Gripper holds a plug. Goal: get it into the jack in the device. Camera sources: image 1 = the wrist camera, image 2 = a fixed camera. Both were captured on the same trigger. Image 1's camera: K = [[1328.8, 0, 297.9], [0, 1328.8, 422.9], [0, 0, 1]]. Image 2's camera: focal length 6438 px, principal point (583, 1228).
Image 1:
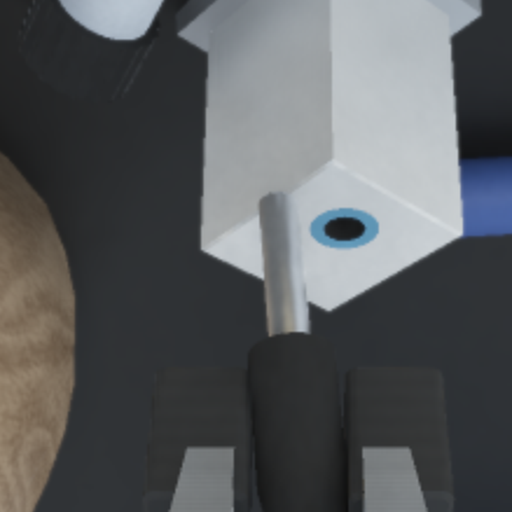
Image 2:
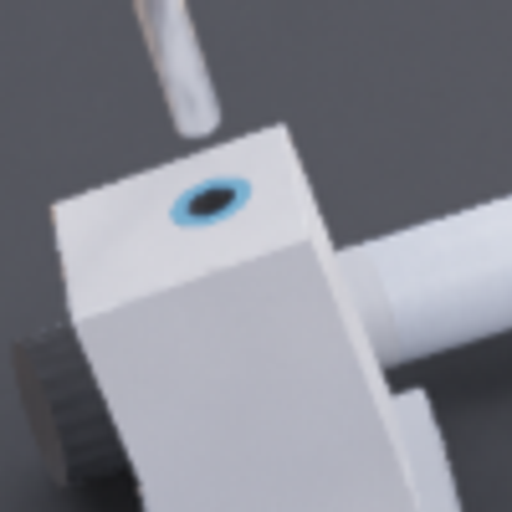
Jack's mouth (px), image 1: (344, 228)
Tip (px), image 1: (277, 199)
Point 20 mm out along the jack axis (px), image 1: (347, 395)
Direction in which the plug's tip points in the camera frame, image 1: [-0.08, -0.89, 0.45]
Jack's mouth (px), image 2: (211, 202)
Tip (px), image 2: (200, 126)
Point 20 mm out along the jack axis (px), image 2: (130, 3)
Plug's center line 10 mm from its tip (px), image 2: (168, 30)
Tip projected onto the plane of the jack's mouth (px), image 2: (206, 141)
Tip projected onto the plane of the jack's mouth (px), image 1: (277, 187)

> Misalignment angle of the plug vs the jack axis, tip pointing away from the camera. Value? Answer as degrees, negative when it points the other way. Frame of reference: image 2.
4

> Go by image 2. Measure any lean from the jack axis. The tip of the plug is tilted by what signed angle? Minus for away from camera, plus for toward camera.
-4°

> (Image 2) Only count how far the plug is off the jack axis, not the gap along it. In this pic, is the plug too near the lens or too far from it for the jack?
Too far

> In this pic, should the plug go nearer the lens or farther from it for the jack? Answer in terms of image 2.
Nearer

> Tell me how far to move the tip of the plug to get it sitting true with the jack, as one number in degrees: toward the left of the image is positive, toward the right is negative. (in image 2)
-3°

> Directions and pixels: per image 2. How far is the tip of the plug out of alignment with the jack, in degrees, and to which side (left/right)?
3 degrees, left

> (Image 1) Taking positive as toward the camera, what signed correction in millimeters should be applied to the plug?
-7.3 mm

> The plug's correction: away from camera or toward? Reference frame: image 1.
Away from the camera.
